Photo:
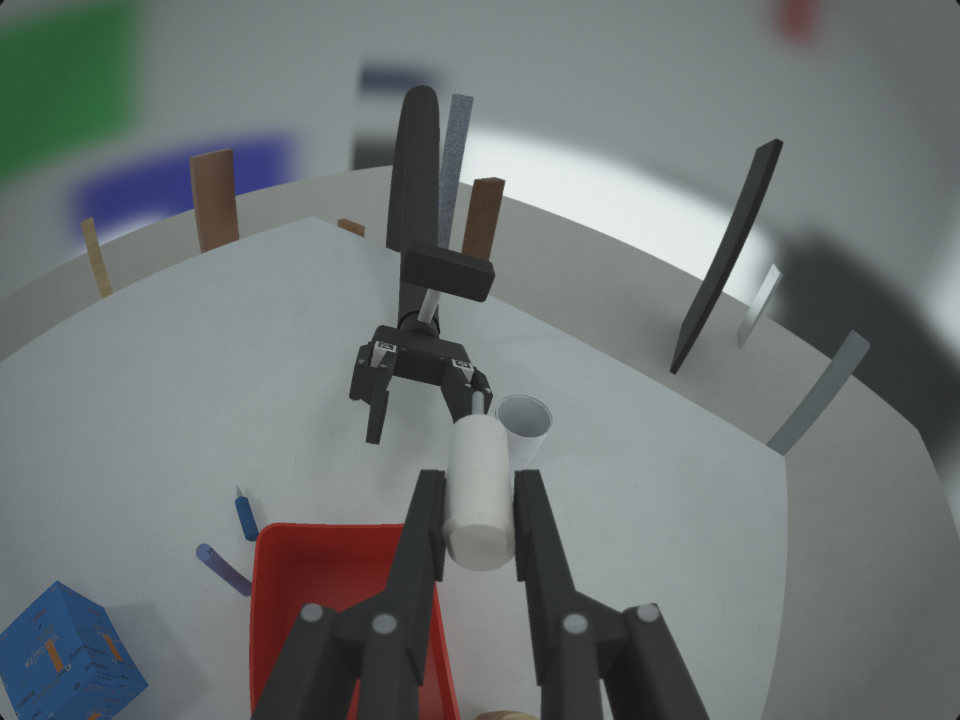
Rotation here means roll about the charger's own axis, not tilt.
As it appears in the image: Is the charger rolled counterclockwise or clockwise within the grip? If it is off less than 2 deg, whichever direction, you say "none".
Counterclockwise

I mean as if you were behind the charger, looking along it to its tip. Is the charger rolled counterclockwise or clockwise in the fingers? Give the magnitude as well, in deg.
Counterclockwise, 5 deg
